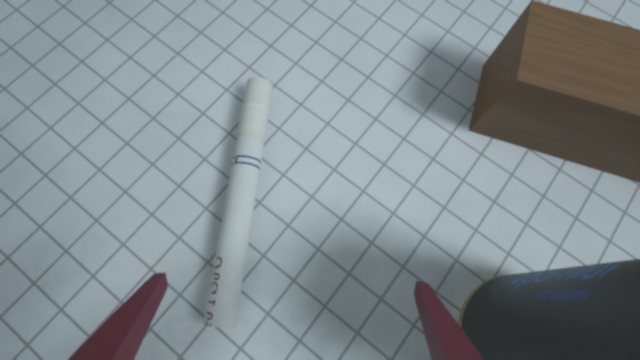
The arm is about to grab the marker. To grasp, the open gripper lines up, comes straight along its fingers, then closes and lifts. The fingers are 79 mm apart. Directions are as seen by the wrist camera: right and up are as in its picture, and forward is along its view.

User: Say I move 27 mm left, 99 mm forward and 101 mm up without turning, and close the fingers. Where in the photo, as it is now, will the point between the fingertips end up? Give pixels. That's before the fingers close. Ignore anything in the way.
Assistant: (259, 64)

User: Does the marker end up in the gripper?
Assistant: No

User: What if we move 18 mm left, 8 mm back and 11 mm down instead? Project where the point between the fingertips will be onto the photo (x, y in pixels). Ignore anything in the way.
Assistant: (230, 326)

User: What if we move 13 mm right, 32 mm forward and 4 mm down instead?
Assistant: (329, 270)

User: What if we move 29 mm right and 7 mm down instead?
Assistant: (383, 305)

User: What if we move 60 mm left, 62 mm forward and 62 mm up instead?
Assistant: (177, 119)

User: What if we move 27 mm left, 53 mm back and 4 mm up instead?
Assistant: (116, 343)

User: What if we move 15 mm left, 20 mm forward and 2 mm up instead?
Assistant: (257, 262)

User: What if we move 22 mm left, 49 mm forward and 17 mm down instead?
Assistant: (250, 291)
